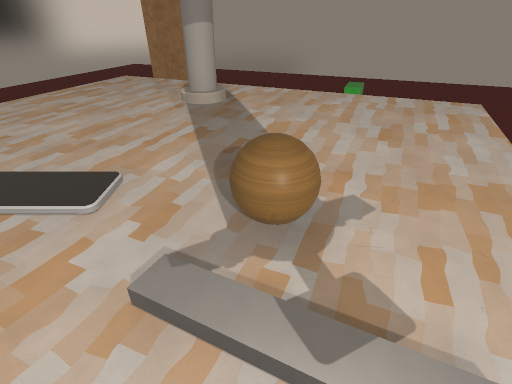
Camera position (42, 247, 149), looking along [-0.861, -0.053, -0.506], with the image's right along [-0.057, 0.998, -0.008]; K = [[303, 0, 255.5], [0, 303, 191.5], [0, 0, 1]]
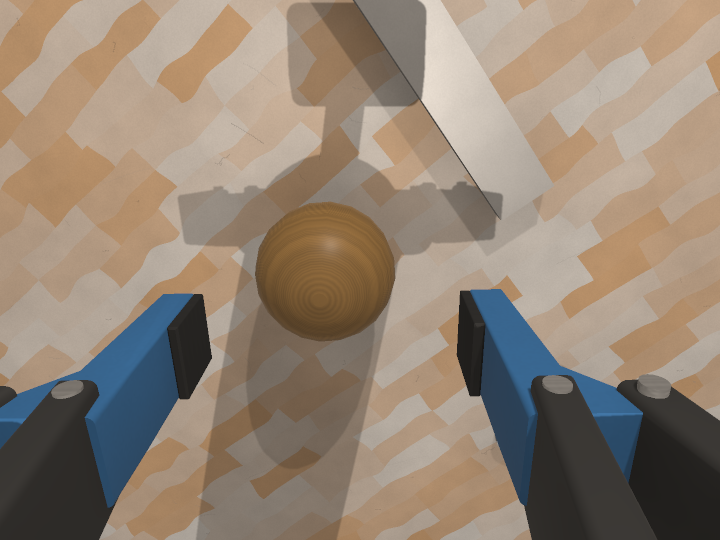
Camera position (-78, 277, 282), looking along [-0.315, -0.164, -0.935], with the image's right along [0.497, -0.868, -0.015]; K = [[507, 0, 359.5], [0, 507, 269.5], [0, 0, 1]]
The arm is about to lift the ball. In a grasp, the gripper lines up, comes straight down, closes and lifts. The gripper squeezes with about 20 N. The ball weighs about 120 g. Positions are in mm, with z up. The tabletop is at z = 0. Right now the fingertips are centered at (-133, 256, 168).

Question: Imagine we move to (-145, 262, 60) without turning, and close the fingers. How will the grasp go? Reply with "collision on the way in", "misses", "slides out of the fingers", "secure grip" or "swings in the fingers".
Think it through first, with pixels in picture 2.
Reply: Open fingertips: (253, 232) and (391, 230)
Their height above the table: 60 mm
Way in: clear.
The fingers overlap it by 5 mm from their tips.
They meet a corner or a slope.
That's too steep for friction to hold.
Answer: slides out of the fingers

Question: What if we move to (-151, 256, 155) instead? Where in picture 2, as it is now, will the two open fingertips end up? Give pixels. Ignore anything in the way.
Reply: (195, 355) and (414, 352)

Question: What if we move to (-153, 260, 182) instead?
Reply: (141, 409) and (405, 407)

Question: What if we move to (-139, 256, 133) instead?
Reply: (232, 291) and (428, 289)

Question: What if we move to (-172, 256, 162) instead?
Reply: (159, 422) and (378, 420)

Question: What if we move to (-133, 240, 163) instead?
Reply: (265, 343) and (502, 340)

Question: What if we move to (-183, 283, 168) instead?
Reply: (41, 421) and (269, 419)

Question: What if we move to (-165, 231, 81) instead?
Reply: (286, 318) and (429, 316)

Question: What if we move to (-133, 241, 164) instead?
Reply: (264, 344) and (502, 341)
